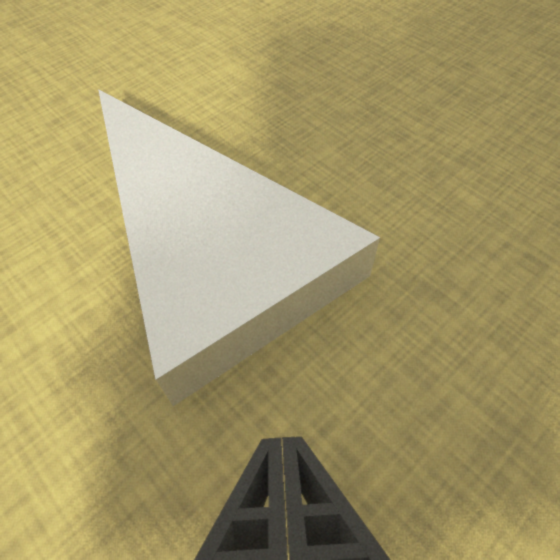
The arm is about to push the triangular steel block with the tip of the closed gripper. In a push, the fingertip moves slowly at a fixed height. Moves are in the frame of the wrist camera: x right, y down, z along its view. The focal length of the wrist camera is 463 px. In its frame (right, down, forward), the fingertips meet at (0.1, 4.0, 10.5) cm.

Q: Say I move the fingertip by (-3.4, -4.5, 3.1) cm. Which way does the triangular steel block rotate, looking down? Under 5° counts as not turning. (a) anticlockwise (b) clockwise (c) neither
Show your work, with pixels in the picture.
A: The push goes from (282, 456) to (165, 261).
In the picture, it goes mostly up.
The center of mass is at (208, 234).
The push's line passes left of the center of mass.
Pushing up, left of the center of mass, turns it clockwise.
Answer: b
